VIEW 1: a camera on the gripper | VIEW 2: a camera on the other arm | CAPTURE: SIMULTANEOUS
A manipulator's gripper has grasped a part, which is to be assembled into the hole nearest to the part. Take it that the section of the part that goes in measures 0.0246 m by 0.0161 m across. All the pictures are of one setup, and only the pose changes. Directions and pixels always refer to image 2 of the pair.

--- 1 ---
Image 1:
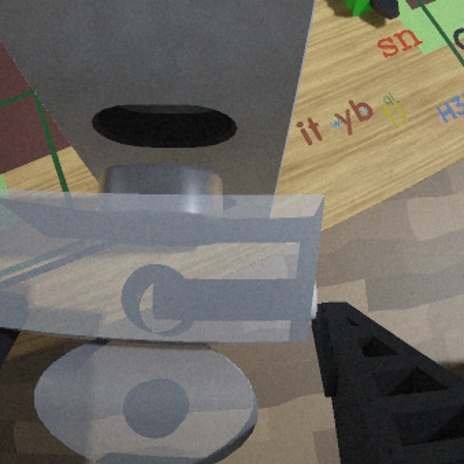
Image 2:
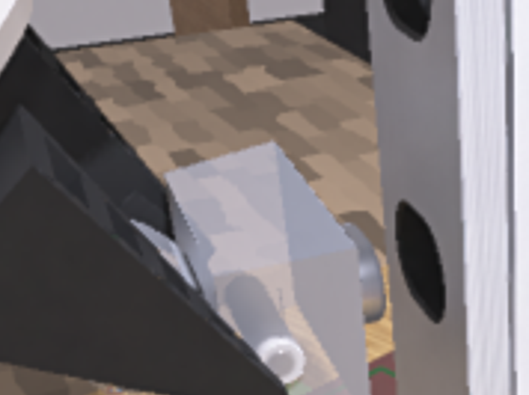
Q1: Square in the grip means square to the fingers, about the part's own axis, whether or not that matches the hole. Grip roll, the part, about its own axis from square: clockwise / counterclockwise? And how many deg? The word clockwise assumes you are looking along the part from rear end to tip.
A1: 0.0 deg
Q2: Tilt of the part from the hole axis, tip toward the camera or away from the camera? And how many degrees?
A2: 0.0 deg
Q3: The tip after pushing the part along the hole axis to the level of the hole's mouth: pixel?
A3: (419, 261)

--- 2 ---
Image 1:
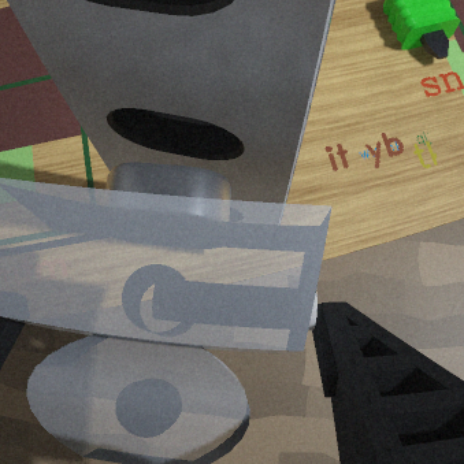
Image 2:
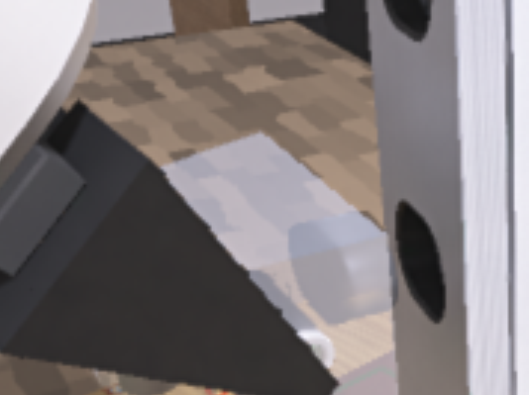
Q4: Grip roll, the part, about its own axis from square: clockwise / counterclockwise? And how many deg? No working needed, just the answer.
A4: 0.0 deg
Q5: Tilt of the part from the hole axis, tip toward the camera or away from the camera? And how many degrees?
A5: 6.6 deg away
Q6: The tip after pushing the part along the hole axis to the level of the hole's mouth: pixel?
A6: (421, 251)

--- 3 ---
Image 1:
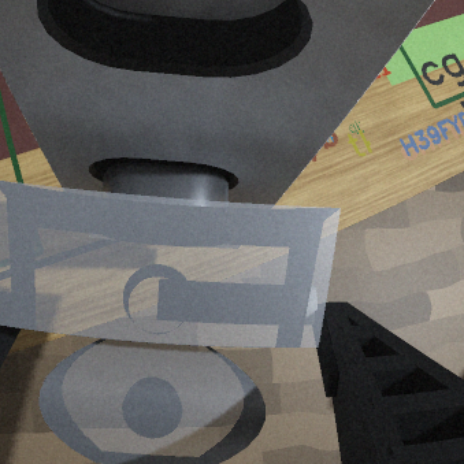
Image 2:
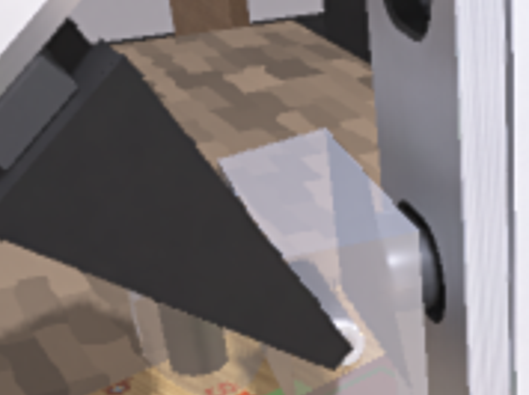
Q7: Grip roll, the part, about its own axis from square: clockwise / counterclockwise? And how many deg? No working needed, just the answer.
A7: 8.2 deg clockwise
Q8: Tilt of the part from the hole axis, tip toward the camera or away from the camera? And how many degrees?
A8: 0.1 deg toward
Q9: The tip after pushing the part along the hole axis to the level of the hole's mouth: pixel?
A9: (419, 256)
